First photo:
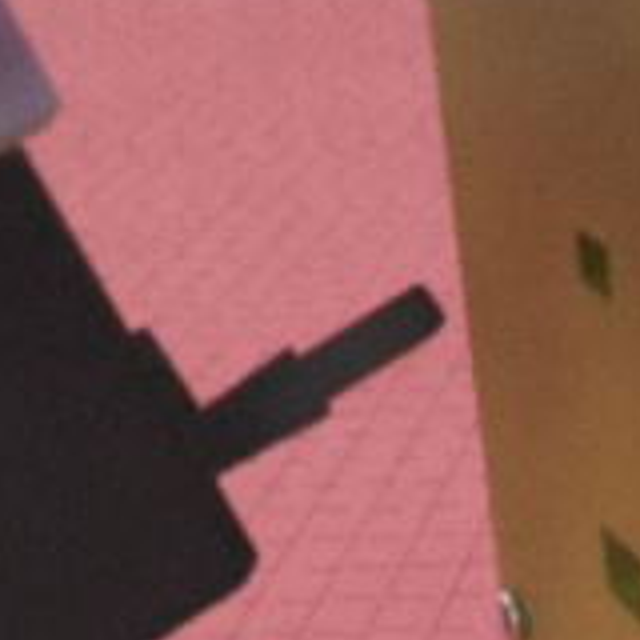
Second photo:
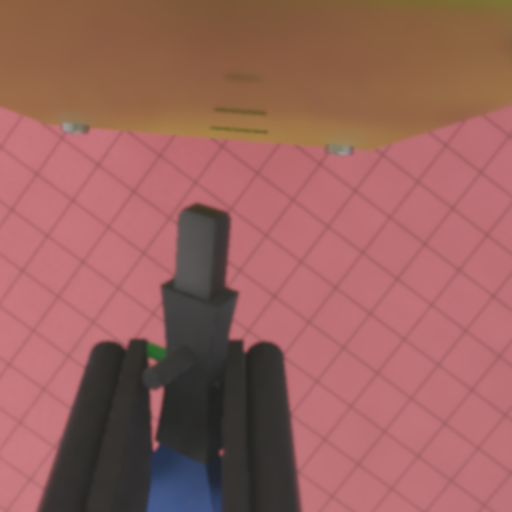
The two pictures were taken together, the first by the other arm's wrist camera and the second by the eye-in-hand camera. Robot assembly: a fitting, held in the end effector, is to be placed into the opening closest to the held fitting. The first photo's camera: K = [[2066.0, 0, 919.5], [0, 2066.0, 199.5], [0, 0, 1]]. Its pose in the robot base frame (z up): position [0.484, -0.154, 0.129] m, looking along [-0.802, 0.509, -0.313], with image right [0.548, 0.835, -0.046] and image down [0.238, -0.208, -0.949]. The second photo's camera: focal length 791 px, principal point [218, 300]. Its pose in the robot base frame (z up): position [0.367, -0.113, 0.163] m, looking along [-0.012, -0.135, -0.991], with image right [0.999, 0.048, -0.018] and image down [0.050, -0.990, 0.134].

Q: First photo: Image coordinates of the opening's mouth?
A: [593, 264]

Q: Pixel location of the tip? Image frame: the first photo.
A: [434, 304]

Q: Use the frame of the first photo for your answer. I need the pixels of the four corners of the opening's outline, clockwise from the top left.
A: [574, 225], [606, 247], [612, 303], [580, 280]

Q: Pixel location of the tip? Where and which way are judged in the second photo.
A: [205, 210]

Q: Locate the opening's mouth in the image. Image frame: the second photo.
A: [240, 111]

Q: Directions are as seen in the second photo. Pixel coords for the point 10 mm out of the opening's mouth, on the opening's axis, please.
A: [232, 215]

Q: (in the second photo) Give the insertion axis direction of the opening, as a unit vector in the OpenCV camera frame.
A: [0.08, -0.99, -0.14]

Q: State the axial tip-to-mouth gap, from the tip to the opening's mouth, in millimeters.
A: 9.7 mm

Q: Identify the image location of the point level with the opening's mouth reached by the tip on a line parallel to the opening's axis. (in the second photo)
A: [212, 110]

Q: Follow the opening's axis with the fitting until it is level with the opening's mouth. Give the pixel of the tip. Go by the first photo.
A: [578, 270]

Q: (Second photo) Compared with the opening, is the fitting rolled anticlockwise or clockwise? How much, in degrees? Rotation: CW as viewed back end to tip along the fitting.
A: Anticlockwise, 30°

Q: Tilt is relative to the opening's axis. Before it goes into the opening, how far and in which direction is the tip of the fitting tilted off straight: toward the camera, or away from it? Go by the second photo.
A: 20° toward the camera

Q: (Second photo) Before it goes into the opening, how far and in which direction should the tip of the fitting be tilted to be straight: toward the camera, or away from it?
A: 20° away from the camera

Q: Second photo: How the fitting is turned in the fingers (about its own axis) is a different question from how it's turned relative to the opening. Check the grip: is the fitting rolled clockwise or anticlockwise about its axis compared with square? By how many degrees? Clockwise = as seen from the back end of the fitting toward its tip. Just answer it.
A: Anticlockwise, 32°

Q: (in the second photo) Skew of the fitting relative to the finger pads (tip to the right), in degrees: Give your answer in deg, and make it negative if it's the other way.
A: +4

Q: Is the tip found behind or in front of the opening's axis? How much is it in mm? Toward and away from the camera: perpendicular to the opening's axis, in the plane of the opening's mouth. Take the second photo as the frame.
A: Behind, 1.3 mm

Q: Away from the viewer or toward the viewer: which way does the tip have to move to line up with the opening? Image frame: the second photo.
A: Toward

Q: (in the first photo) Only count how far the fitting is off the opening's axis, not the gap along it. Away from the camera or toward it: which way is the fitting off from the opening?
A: away
